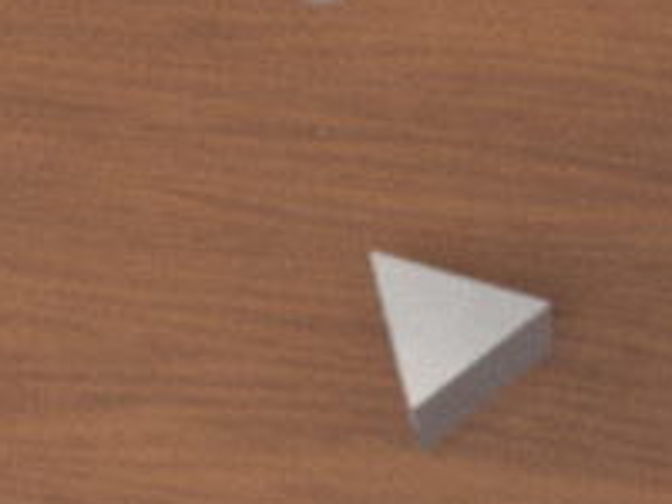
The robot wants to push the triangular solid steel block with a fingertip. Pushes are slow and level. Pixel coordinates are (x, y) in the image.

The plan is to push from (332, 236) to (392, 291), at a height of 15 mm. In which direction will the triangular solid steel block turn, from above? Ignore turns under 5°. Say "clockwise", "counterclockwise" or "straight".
straight
